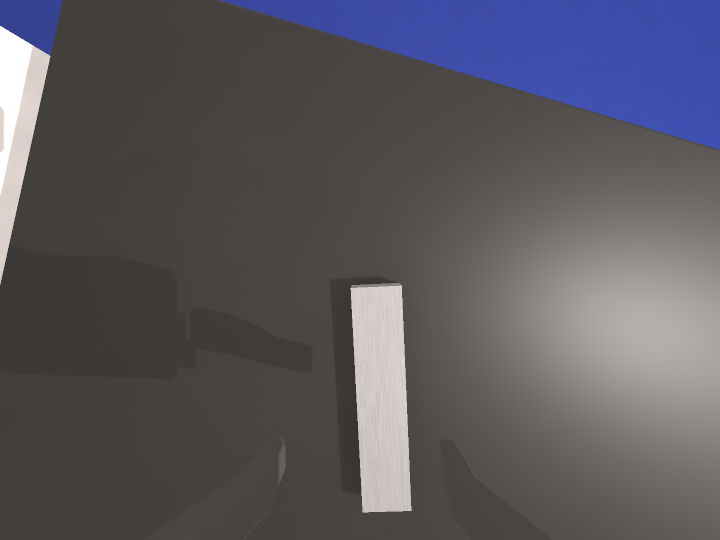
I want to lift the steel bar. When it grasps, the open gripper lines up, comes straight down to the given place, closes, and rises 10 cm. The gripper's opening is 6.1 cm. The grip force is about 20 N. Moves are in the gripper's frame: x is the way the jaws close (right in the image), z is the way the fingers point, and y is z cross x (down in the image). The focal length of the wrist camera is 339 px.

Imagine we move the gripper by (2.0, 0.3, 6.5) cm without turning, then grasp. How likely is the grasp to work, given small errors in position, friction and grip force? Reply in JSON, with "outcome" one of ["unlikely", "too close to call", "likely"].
{"outcome": "likely"}
